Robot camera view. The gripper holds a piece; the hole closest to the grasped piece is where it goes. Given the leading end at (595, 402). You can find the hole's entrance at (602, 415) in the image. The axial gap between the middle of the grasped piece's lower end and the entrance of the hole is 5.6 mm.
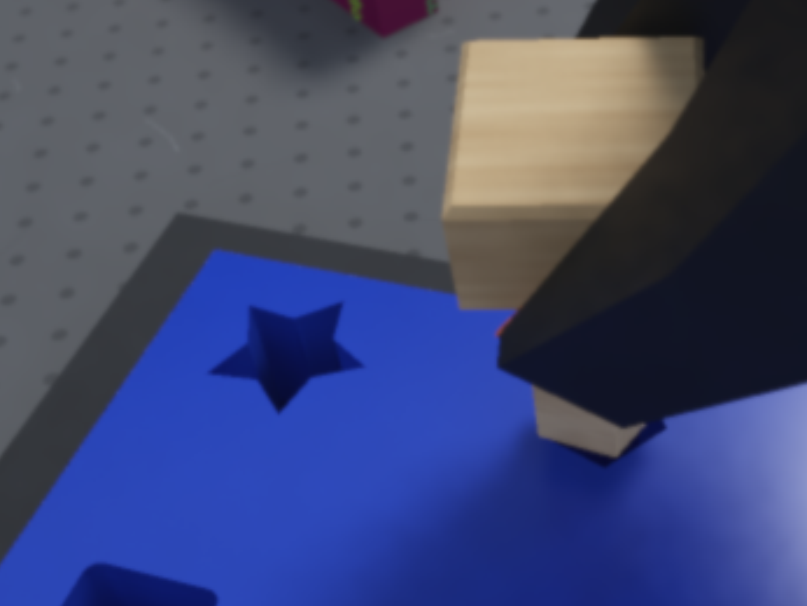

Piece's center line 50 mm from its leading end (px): (578, 120)
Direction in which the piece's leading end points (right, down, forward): [0.05, 0.54, 0.84]
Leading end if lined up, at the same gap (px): (601, 388)
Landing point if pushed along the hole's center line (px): (596, 428)
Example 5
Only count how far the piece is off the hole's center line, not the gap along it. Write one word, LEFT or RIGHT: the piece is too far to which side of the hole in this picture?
LEFT
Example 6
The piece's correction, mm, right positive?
0.8 mm
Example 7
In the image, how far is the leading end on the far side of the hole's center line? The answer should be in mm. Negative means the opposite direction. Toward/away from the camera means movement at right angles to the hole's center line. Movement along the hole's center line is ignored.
-2.4
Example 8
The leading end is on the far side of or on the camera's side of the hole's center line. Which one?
Camera's side
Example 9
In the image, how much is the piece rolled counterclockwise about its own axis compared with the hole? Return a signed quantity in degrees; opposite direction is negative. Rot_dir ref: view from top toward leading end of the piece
15
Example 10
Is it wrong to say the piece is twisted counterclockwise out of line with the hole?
No
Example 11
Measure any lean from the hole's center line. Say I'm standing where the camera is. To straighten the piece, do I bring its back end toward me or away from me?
Away
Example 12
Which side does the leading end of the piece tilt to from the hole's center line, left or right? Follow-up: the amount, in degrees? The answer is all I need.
Right, 1 degree
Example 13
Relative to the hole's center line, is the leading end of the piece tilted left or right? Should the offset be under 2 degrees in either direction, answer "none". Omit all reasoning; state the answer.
none
